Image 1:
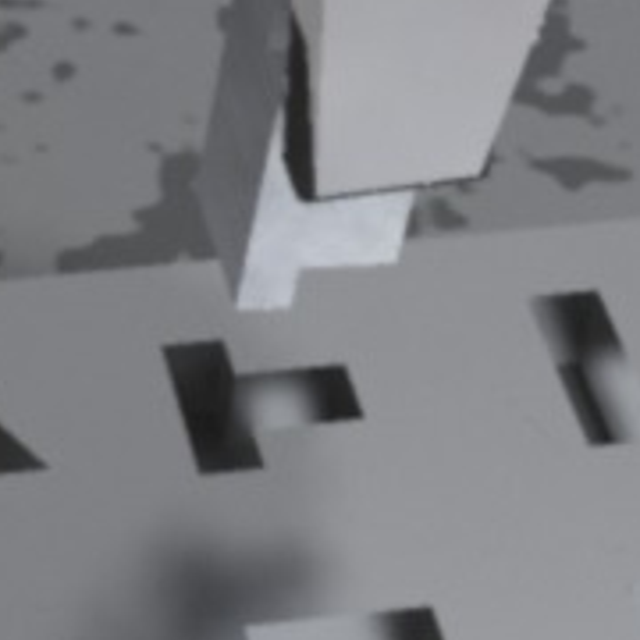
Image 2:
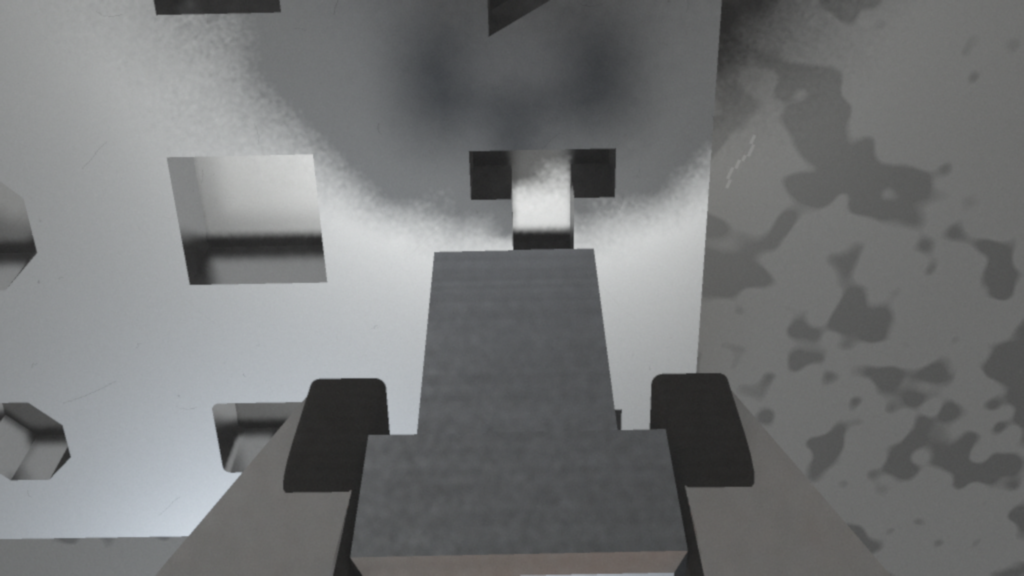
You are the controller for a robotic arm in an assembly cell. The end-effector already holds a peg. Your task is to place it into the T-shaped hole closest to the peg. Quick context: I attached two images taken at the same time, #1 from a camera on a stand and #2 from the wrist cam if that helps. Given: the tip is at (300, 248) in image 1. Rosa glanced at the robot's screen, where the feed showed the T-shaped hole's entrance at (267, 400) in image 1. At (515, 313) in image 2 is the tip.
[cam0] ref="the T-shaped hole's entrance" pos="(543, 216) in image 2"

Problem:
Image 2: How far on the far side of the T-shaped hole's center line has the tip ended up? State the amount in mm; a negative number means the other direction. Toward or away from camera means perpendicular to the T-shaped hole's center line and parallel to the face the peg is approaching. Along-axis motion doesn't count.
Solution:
-0.3
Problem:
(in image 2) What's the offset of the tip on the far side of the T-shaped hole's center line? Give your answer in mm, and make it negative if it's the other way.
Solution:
-0.3
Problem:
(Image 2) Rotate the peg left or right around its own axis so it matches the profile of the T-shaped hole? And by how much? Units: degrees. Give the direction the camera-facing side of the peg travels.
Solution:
0 deg
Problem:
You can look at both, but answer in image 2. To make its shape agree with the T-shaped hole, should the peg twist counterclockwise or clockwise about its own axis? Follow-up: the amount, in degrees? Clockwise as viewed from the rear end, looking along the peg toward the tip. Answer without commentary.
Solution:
0 deg
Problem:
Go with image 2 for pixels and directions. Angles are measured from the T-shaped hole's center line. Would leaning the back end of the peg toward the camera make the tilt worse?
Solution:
No
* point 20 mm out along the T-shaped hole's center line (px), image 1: (289, 252)
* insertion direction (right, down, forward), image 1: [-0.01, 0.69, 0.72]
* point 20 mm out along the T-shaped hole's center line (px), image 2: (547, 296)
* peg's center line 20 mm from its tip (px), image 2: (517, 436)
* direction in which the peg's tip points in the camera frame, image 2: [-0.01, -0.54, 0.84]
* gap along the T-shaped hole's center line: 23.8 mm
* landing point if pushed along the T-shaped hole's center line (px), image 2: (515, 215)
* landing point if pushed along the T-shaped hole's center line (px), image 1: (273, 425)
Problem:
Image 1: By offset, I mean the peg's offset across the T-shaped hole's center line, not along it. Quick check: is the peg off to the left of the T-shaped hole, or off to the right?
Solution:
It's off to the right.
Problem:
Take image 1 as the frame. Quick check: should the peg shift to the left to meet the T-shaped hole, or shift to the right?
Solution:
It should shift to the left.
